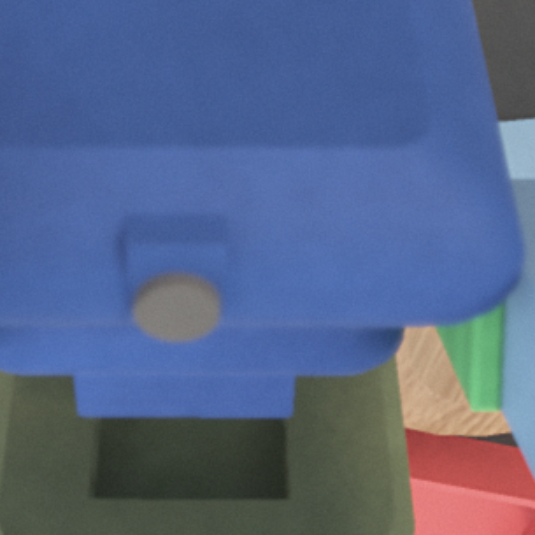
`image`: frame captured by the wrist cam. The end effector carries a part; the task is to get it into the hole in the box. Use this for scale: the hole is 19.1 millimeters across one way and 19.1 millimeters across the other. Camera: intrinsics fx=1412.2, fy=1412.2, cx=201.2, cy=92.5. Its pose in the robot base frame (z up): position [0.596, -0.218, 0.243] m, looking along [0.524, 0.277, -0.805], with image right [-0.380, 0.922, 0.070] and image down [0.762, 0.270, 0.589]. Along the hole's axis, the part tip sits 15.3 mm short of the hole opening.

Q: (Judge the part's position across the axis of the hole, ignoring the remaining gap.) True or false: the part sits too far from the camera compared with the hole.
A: False
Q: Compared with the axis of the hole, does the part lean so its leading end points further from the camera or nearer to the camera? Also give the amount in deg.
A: 0 degrees
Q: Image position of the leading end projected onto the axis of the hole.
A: (189, 316)
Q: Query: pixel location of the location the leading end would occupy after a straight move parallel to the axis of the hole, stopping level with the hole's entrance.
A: (188, 435)
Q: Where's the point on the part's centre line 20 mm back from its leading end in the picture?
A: (183, 181)
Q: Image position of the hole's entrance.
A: (190, 415)
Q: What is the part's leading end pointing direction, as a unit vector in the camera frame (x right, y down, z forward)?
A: [0.01, 0.75, 0.66]
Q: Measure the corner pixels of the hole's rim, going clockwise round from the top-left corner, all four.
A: (100, 338), (283, 339), (290, 500), (88, 499)
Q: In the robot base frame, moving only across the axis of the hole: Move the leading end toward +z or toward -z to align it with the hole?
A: -z
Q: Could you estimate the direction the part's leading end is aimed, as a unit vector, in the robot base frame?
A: [0.92, 0.39, -0.10]
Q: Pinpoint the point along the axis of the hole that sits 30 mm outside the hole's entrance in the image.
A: (187, 205)
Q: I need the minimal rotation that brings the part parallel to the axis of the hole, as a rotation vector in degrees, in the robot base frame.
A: [0, 0, 0]
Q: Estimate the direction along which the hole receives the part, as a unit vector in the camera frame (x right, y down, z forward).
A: [0.01, 0.75, 0.66]
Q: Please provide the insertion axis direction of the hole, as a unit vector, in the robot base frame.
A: [0.92, 0.39, -0.10]
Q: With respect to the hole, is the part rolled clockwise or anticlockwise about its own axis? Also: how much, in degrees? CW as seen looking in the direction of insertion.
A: 0 degrees
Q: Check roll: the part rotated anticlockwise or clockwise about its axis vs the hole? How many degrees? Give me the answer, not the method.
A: 0 degrees
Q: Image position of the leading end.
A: (186, 336)
